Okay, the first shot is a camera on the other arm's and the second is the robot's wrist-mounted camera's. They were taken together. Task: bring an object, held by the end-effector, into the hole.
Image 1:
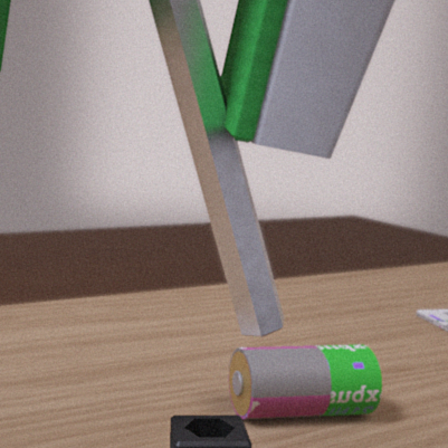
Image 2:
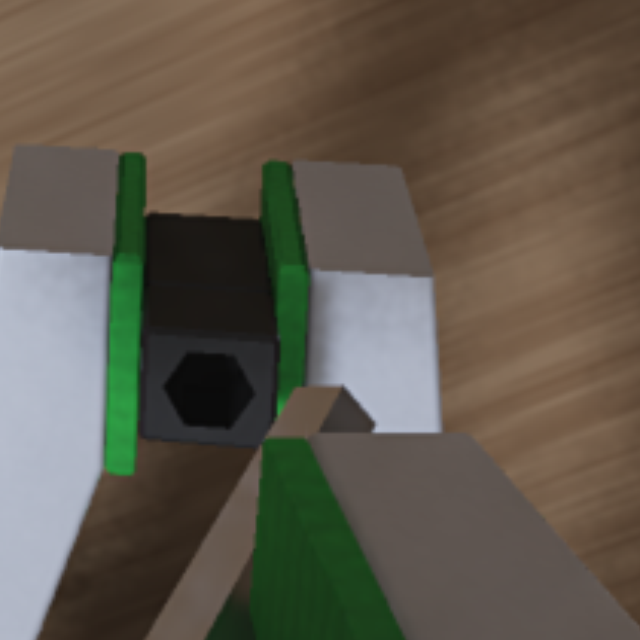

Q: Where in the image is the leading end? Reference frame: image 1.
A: (263, 328)
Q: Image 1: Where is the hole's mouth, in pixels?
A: (209, 427)
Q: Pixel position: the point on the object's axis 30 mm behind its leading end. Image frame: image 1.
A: (196, 79)
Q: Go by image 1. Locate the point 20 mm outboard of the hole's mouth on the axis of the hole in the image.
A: (214, 260)
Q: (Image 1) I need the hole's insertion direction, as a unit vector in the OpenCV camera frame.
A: [0.00, 0.98, 0.21]
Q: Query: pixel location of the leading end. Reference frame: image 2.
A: (329, 422)
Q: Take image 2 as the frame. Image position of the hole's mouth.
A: (208, 390)
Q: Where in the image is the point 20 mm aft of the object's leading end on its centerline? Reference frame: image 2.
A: (240, 587)
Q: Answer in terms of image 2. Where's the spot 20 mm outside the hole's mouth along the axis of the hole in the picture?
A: (217, 538)
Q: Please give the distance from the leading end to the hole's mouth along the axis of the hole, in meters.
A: 0.0110 m
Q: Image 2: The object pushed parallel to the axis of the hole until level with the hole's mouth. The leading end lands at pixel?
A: (315, 349)
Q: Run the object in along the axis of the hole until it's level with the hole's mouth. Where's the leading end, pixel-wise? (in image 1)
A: (260, 415)
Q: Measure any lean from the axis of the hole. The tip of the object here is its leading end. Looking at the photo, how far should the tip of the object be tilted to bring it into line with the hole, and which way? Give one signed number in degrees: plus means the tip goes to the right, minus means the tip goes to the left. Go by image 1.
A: -16°
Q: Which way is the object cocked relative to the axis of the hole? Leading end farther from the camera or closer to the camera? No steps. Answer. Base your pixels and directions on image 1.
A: farther
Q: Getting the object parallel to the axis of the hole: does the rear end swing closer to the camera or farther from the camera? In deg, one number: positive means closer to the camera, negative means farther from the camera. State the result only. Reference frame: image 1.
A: -5
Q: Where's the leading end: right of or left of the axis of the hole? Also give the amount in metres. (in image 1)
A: right, 0.0059 m
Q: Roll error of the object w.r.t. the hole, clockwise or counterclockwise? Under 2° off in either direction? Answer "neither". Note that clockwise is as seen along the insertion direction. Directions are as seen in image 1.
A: counterclockwise
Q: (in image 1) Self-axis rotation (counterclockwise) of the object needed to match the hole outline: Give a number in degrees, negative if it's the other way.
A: -15
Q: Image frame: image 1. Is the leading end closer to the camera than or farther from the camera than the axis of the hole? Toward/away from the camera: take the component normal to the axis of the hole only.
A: farther
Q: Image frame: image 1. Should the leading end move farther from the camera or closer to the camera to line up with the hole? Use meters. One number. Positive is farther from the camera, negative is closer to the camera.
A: -0.0044
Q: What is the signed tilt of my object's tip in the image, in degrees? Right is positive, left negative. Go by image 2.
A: 17°
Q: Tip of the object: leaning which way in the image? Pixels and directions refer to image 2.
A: Right
